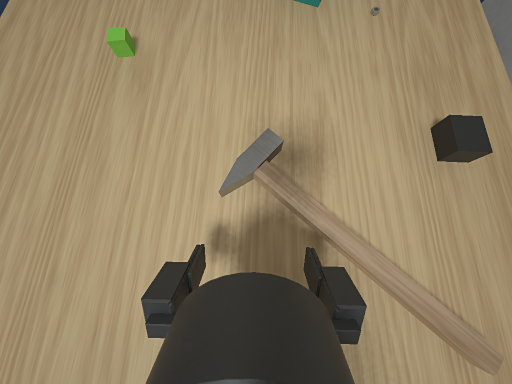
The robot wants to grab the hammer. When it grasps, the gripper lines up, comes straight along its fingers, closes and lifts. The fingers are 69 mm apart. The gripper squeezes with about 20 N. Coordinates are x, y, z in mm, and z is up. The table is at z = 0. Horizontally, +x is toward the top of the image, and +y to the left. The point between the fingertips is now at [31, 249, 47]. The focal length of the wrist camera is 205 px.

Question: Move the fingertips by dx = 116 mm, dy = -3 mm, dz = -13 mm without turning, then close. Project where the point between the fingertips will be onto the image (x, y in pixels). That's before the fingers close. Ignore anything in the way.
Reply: [258, 123]

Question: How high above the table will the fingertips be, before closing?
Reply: 34 mm

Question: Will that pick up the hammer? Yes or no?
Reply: No

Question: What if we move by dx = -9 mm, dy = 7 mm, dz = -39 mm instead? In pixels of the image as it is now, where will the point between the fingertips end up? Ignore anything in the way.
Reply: [247, 266]

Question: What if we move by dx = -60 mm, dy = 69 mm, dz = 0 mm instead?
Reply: [141, 359]

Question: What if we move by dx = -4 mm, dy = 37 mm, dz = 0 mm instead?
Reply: [201, 262]
